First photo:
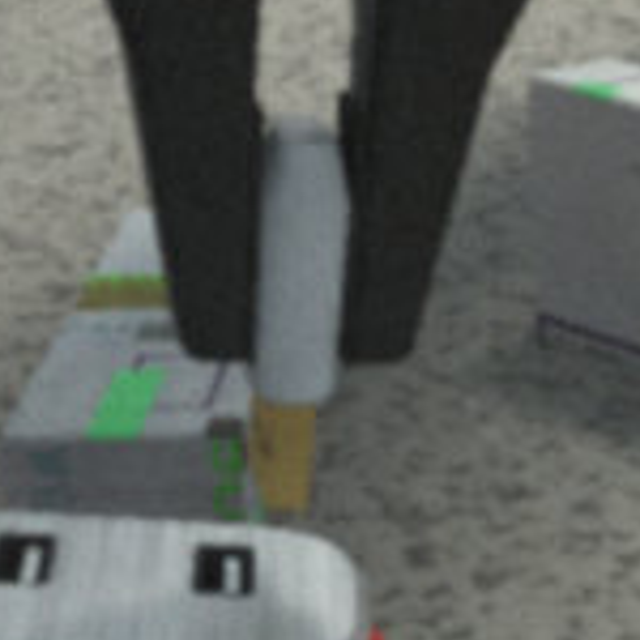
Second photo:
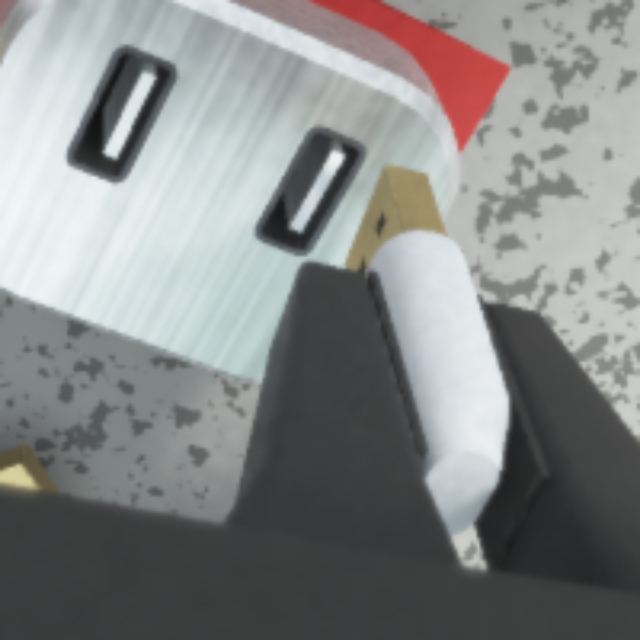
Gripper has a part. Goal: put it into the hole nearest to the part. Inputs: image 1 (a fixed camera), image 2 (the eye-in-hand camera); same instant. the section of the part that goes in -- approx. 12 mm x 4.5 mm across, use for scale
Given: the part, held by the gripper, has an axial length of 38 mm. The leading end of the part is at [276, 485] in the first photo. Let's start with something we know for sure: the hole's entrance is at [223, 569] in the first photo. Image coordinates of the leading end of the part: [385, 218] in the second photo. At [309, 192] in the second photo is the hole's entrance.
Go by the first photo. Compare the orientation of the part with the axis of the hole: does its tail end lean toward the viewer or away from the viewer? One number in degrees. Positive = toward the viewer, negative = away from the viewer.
4
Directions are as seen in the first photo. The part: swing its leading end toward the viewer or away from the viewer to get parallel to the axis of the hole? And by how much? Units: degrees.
Toward, 4°
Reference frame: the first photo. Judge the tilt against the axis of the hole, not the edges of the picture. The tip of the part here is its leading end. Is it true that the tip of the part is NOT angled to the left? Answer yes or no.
no
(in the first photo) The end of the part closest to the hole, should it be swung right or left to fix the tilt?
It should be swung right.
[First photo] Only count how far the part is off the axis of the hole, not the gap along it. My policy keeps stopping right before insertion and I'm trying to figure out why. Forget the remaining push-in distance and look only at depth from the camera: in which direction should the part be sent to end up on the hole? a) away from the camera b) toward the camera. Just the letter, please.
b
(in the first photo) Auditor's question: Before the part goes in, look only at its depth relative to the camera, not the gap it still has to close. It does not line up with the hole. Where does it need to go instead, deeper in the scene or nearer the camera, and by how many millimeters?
Nearer the camera, 3.9 mm
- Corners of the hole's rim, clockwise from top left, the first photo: [200, 545], [249, 548], [247, 594], [196, 591]
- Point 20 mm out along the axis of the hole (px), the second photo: [334, 297]
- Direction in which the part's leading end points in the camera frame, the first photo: [-0.13, 0.83, 0.54]
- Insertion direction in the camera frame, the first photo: [-0.09, 0.87, 0.48]
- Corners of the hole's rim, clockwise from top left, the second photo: [315, 131], [361, 150], [303, 251], [258, 233]
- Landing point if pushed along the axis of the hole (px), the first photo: [273, 558]
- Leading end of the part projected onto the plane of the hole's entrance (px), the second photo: [372, 180]
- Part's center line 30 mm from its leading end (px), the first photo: [298, 207]
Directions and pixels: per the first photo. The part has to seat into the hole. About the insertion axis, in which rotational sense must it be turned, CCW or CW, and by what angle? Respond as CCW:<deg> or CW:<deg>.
CW:10
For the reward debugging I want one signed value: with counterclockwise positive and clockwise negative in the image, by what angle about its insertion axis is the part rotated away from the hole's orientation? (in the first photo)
10°
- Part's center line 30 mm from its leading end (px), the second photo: [437, 427]
